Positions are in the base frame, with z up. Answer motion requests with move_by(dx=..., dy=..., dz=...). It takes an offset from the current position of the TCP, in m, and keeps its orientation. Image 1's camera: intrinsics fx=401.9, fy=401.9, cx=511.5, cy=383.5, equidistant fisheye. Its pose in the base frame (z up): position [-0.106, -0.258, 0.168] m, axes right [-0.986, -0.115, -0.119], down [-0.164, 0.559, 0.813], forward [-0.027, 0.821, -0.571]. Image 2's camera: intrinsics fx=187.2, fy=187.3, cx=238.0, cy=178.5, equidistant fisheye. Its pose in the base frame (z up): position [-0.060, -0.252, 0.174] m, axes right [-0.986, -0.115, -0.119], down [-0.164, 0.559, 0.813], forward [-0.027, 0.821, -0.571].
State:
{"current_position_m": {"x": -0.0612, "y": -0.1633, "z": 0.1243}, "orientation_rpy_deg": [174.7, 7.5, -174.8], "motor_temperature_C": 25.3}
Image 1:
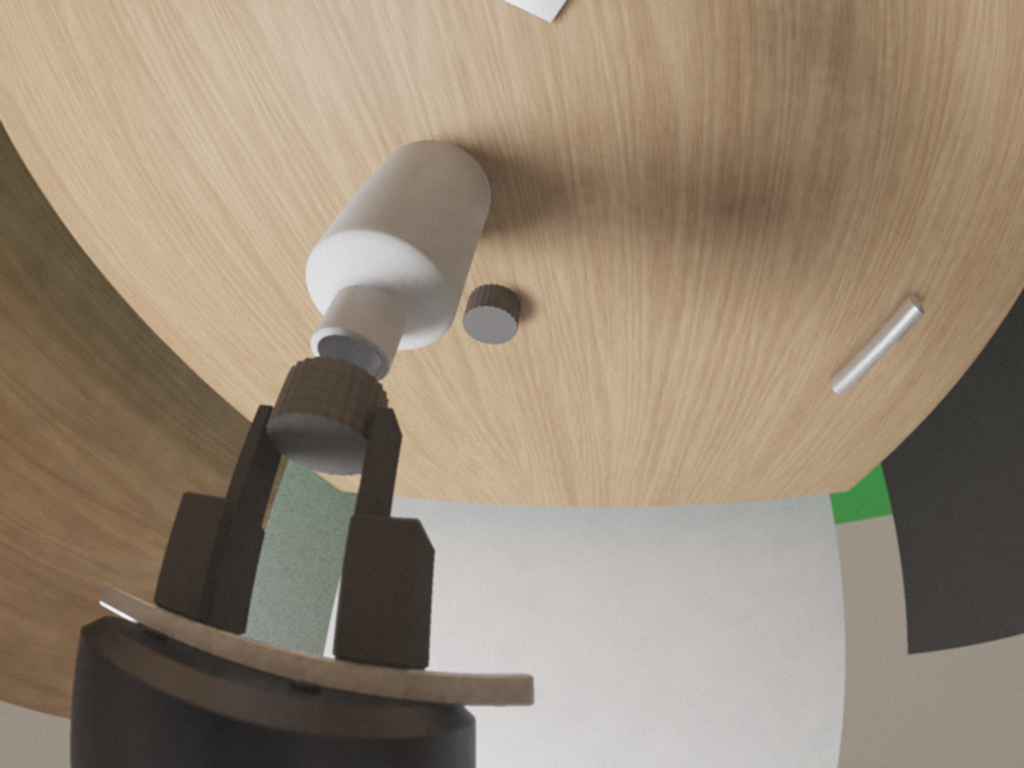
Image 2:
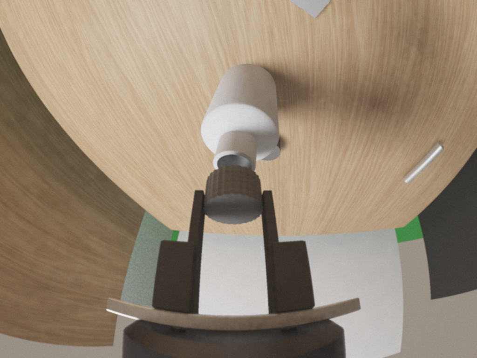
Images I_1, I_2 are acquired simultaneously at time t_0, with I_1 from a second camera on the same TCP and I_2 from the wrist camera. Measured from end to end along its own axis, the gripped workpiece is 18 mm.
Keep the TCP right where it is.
move_by(dx=0.0000, dy=0.0000, dz=0.0000)

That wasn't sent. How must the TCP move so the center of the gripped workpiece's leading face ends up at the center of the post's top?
move_by(dx=0.0014, dy=0.0011, dz=-0.0135)

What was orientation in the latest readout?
[174.7, 7.5, -174.8]
